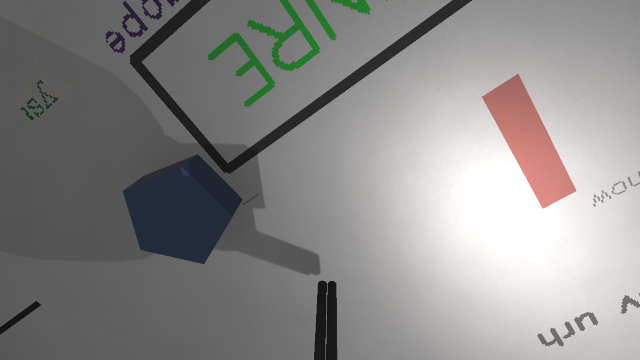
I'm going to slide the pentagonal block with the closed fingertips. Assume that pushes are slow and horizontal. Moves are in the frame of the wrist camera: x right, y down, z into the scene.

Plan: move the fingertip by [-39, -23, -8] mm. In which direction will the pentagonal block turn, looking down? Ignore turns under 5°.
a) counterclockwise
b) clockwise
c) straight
c

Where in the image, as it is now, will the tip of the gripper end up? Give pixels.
[211, 228]

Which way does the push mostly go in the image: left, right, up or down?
left

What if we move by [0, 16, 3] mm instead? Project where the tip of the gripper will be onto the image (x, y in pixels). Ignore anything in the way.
[326, 330]
